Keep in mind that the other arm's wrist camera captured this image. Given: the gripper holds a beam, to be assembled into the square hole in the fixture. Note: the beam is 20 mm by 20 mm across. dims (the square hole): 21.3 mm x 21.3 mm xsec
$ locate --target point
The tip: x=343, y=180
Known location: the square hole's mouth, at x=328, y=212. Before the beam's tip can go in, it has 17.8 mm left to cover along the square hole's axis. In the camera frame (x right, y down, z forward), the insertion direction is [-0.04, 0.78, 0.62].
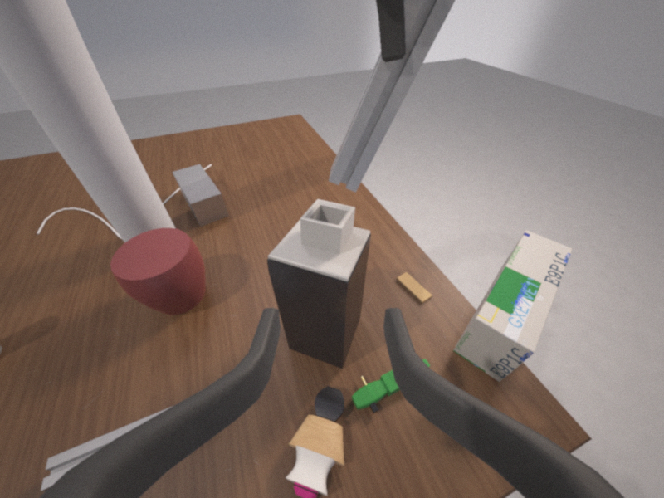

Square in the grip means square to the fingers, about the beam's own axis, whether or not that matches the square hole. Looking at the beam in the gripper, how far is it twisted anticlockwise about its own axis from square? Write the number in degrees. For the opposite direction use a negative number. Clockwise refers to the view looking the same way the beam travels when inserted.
+16
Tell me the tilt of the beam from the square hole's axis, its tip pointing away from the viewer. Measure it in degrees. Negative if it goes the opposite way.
+3
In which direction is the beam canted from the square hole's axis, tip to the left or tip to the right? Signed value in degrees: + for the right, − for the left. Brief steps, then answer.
Tip at x=343, y=180
50 mm back along its center line: x=376, y=108
If it were straight, that would be at x=348, y=100
The difference has a component of 28.5 px to the right
At about 1.7 px/mm, that's 28.5 / 1.7 = 16.8 mm
Its tail end leans asin(16.8 / 50) = 20° that way, so its tip points to the left
So: -20
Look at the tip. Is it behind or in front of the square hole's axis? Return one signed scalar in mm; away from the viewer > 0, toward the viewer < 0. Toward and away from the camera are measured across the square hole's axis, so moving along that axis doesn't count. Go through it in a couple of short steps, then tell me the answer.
Tip at x=343, y=180, square hole at x=328, y=212
Gap along the axis ≈ 17.8 mm
Pushed straight in, it lands at x=341, y=202
Its miss has a component of 10.5 px away from the viewer
Scale that way ≈ 0.7 px/mm
Offset = 10.5 / 0.7 = 15.0 mm
So: +15.0
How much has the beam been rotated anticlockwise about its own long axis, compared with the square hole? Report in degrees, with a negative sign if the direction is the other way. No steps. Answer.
+16
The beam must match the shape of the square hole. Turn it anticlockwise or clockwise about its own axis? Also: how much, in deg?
16° clockwise
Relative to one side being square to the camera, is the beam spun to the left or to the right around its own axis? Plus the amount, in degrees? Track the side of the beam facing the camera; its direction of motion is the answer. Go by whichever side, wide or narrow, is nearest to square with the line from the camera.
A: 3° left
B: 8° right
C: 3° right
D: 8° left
B
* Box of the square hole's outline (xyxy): [308, 202, 347, 223]
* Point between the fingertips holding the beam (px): x=398, y=59
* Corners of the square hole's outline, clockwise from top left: x=320, y=202, x=347, y=208, x=338, y=223, x=308, y=216
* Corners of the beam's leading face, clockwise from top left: x=331, y=168, x=356, y=179, x=355, y=192, x=328, y=181
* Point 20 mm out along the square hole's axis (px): x=329, y=186
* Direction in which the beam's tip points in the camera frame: [-0.37, 0.69, 0.62]
